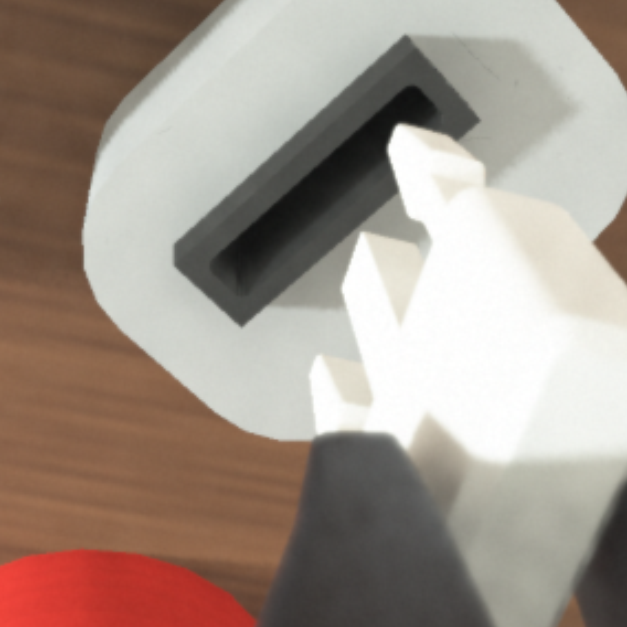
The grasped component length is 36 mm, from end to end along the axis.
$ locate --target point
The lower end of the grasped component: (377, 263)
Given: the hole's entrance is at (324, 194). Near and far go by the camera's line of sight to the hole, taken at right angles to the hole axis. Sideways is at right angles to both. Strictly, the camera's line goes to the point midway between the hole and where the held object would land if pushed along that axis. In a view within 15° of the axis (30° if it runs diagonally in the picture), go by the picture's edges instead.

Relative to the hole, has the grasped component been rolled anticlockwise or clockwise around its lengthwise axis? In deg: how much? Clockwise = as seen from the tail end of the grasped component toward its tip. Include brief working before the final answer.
Across its tip, its midline runs from (351, 257) to (404, 269)
Matched to the hole, that would run from (359, 245) to (395, 281)
So it's rolled about 31° anticlockwise
=> 31° anticlockwise

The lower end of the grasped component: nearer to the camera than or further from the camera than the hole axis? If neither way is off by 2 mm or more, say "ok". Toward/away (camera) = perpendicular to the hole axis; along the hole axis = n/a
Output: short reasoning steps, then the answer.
Tip at (377, 263), hole at (324, 194)
Gap along the axis ≈ 17.3 mm
Pushed straight in, it lands at (344, 179)
Its miss has a component of 7.7 px nearer to the camera
Scale that way ≈ 10.88 px/mm
Offset = 7.7 / 10.88 = 0.7 mm
=> ok

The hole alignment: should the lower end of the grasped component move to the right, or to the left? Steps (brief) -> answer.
Tip at (377, 263), hole at (324, 194)
Gap along the axis ≈ 17.3 mm
Pushed straight in, it lands at (344, 179)
Its miss has a component of 24.9 px to the right
Scale that way ≈ 11.8 px/mm
Offset = 24.9 / 11.8 = 2.1 mm
=> Left

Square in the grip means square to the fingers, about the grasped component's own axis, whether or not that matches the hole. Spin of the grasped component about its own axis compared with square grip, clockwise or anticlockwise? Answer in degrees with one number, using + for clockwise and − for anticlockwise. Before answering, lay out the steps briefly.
Across its tip, its midline runs from (351, 257) to (404, 269)
Square in the fingers, that would run from (349, 263) to (405, 264)
So it's rolled about 13° clockwise
=> 13

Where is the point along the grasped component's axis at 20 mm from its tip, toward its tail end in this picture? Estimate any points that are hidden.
(433, 411)

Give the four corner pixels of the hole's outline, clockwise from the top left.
(204, 265), (412, 80), (449, 120), (242, 300)

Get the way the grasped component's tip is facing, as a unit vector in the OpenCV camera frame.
[-0.05, -0.42, 0.91]

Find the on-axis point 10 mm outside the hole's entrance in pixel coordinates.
(339, 241)
